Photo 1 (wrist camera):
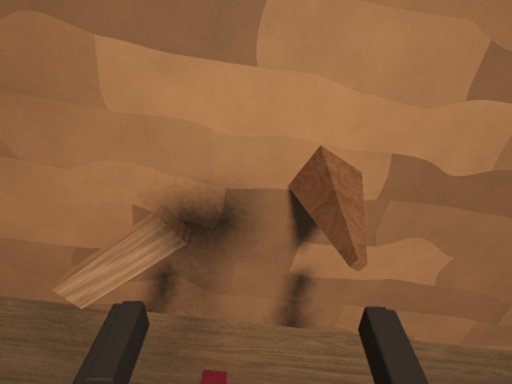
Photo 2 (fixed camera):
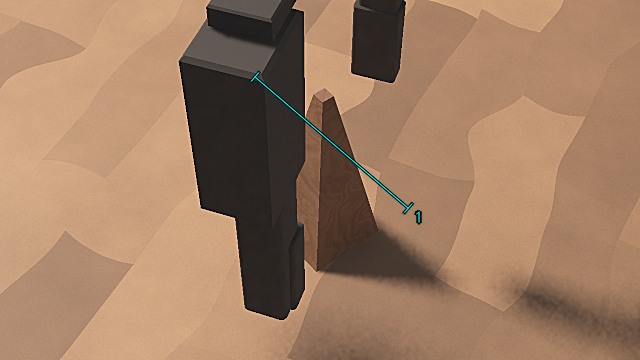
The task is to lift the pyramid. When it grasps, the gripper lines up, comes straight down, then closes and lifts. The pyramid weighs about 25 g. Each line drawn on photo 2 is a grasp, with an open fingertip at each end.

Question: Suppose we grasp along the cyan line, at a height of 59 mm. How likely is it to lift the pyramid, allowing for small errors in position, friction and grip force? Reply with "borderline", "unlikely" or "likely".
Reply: likely
